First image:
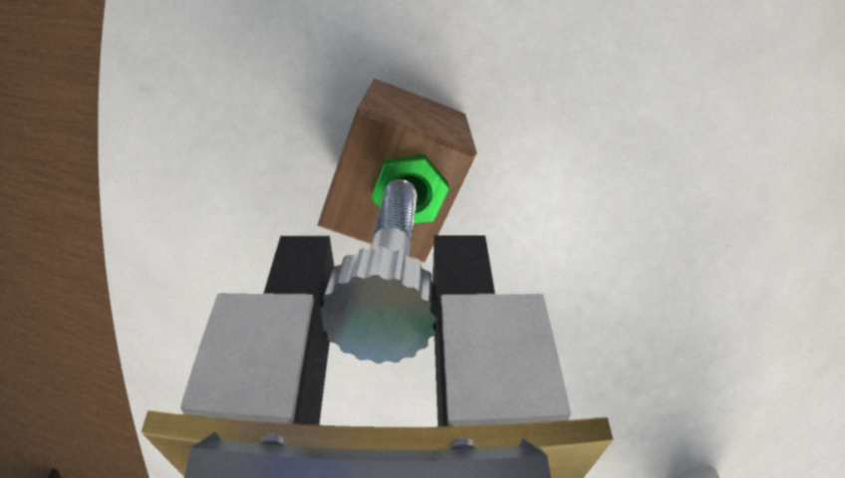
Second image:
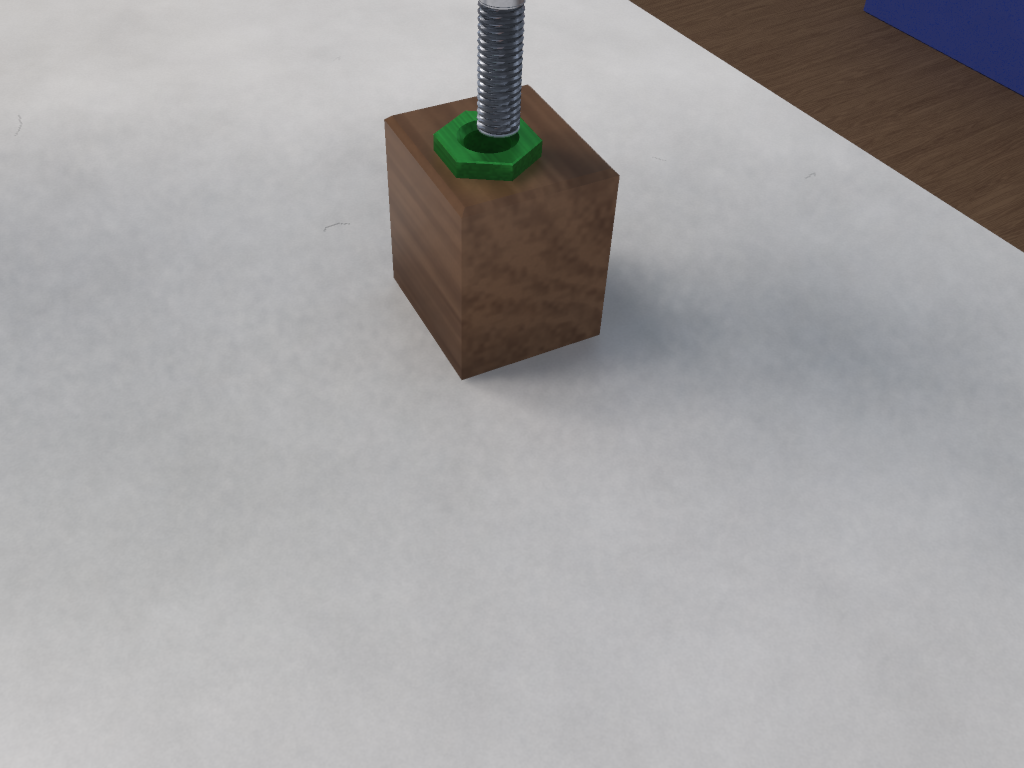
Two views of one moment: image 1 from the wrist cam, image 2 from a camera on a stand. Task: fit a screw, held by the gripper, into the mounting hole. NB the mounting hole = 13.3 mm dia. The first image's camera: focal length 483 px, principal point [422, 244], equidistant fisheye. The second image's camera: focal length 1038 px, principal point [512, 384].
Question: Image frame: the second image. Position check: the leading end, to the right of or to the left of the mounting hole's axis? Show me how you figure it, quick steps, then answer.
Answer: Leading end at [498, 128], mounting hole at [487, 136]
Gap along the axis ≈ 1.3 mm
Pushed straight in, it lands at [498, 132]
Its miss has a component of 10.2 px to the right
Scale that way ≈ 3.71 px/mm
Offset = 10.2 / 3.71 = 2.7 mm
=> Right

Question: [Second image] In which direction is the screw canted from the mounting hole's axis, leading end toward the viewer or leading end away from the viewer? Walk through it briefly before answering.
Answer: Leading end at [498, 128]
30 mm back along its center line: [501, 19]
If it were straight, that would be at [501, 21]
The difference has a component of 2.6 px away from the viewer
At about 1.85 px/mm, that's 2.6 / 1.85 = 1.4 mm
Its rear end leans asin(1.4 / 30) = 3° that way, so its leading end points toward the viewer
=> Toward

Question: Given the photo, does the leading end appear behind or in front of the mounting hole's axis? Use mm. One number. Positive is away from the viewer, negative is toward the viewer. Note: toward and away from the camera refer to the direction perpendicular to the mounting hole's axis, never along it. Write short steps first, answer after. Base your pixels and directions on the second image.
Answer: The second image: leading end at [498, 128], mounting hole at [487, 136]
The first image: leading end at [400, 193], mounting hole at [409, 193]
Let g be the gap along the axis, d the offset away from the second image's camera, and s the offset to the right in the second image
s ≈ 2.7 mm
In the second image it looks 2.2 mm out along the axis: 0.85 g + 0.53 d = 2.2
In the first image it looks -3.4 mm across the axis (right is positive): -0.7 d - 0.72 s = -3.4
Solving: g = 1.3 mm, d = 2.1 mm
=> 2.1

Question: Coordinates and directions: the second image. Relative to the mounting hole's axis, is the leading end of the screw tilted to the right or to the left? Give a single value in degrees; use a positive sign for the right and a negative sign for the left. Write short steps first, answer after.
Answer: Leading end at [498, 128]
30 mm back along its center line: [501, 19]
If it were straight, that would be at [501, 21]
The difference has a component of 0.1 px to the left
At about 4.01 px/mm, that's 0.1 / 4.01 = 0.0 mm
Its rear end leans asin(0.0 / 30) = 0° that way
=> 0
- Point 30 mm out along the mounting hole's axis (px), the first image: [406, 232]
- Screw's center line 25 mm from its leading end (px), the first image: [394, 227]
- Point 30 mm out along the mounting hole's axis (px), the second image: [489, 30]
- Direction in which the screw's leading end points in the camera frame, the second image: [-0.03, 0.74, 0.67]
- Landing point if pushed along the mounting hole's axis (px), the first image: [400, 192]
